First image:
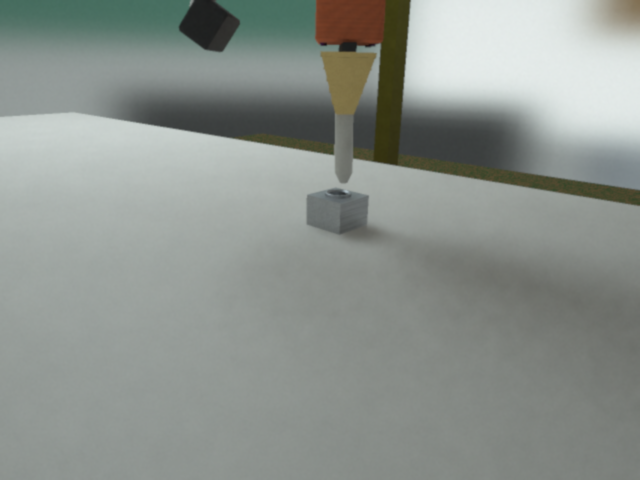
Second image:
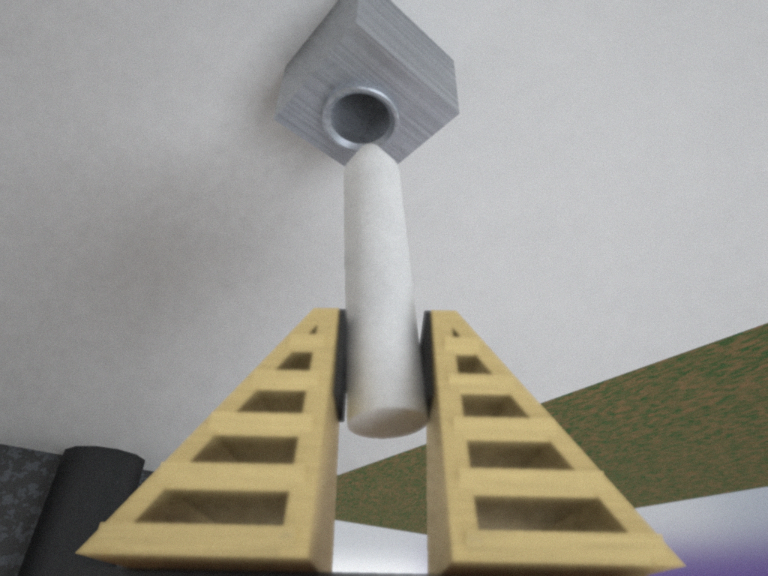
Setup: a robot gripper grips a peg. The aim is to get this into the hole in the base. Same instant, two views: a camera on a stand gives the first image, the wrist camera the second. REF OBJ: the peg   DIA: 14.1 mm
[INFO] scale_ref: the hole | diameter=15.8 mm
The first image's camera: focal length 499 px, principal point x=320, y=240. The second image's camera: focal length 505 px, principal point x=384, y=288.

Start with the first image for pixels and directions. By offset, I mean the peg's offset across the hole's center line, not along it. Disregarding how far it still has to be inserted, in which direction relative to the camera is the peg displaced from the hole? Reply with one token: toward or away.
away
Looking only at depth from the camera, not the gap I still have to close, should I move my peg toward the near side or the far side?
Toward the near side.
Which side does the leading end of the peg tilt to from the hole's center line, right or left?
Right
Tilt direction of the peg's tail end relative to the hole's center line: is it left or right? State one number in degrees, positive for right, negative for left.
-2
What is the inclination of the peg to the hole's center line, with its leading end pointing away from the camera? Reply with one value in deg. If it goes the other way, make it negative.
-4
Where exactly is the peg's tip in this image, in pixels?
x=343, y=182
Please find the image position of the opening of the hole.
x=338, y=192
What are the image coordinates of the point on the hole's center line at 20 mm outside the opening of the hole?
x=339, y=167
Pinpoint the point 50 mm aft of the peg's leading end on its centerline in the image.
x=344, y=117
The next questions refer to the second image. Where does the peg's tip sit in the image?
x=370, y=153
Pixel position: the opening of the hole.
x=360, y=122
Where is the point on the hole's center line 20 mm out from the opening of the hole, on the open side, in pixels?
x=356, y=175
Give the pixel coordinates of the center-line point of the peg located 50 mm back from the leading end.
x=380, y=311
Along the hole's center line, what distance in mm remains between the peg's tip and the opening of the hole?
7.1 mm
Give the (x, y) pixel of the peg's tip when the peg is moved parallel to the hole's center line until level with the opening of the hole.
x=371, y=135
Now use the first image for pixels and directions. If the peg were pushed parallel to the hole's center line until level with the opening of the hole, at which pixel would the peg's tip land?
x=343, y=191
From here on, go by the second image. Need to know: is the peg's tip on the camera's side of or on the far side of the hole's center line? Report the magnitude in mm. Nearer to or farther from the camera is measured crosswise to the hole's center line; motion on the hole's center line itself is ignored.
Far side, 3.8 mm
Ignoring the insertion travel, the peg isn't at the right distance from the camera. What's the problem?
It's too far from the camera.
